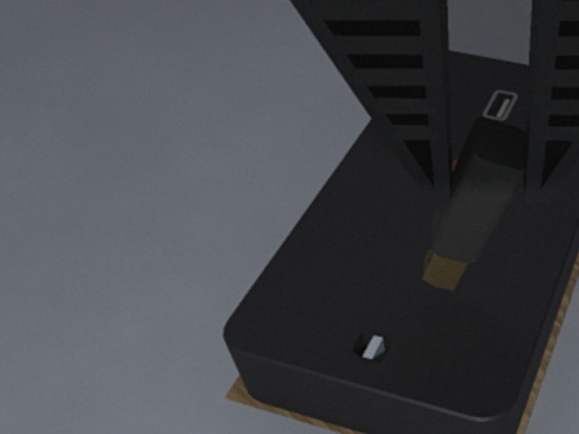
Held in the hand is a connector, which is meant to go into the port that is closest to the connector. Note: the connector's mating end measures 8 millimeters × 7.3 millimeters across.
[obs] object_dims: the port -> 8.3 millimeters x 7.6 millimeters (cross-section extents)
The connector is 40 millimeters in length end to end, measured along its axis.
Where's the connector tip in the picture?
[438, 273]
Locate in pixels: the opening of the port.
[372, 344]
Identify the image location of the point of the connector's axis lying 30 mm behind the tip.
[482, 181]
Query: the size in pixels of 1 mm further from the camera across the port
3.5
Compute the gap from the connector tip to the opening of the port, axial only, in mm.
8.7 mm
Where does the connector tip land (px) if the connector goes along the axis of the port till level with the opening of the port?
[439, 299]
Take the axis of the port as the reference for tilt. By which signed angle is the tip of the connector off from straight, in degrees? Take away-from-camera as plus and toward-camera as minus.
+8°
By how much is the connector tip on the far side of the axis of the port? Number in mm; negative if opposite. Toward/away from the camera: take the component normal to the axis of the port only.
11.5
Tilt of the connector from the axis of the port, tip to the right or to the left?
left
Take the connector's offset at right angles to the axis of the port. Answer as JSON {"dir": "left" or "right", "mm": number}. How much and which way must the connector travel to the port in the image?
{"dir": "left", "mm": 16.5}
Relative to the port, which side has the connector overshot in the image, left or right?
Right
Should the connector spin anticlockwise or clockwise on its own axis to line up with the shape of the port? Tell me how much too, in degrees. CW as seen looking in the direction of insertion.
clockwise, 17 deg
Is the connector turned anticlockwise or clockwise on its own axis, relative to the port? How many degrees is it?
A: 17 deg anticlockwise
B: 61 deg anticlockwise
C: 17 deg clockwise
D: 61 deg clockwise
A
